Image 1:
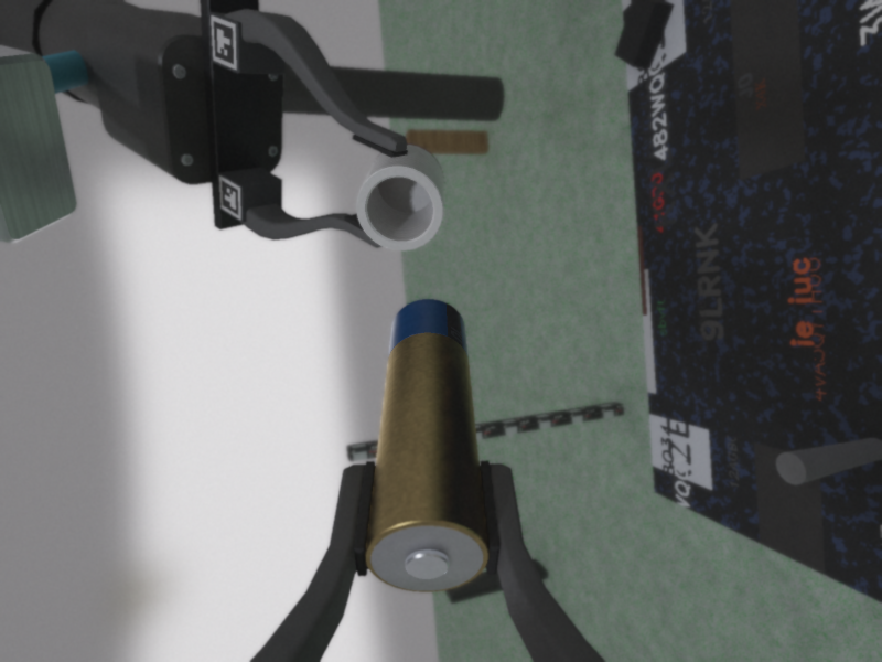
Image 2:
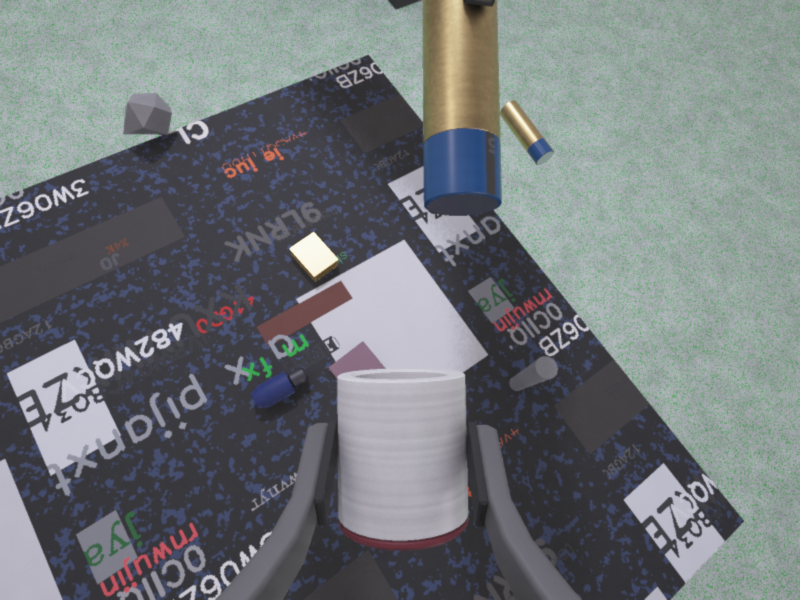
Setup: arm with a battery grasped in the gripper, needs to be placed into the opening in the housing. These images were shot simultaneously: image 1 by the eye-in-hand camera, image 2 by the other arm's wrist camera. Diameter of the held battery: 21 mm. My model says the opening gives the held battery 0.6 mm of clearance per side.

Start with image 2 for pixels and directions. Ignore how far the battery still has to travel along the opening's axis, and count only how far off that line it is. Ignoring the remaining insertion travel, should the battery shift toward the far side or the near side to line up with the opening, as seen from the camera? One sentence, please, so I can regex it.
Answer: It should shift toward the near side.
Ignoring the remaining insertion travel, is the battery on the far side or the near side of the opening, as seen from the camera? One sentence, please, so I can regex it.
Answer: It is on the far side.
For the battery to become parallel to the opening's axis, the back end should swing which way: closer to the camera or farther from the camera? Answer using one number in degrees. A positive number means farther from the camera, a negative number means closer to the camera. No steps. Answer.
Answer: -2
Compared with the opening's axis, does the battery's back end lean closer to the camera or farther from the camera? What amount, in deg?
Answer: Farther, 2°
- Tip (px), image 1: (428, 330)
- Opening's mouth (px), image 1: (400, 210)
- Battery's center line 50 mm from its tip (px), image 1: (427, 467)
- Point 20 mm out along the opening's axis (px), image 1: (394, 233)
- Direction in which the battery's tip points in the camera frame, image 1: [-0.03, -0.56, 0.83]
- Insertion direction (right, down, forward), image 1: [0.00, -0.54, 0.84]
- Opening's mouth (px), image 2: (401, 373)
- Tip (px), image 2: (462, 206)
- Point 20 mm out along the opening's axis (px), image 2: (399, 288)
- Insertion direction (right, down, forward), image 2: [0.02, 1.00, -0.06]
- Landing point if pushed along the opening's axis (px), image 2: (466, 367)
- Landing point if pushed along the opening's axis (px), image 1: (432, 264)
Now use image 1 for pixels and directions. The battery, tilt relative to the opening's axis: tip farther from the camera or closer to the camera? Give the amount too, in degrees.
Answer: Closer, 1°
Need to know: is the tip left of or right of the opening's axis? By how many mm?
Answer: Right, 14 mm
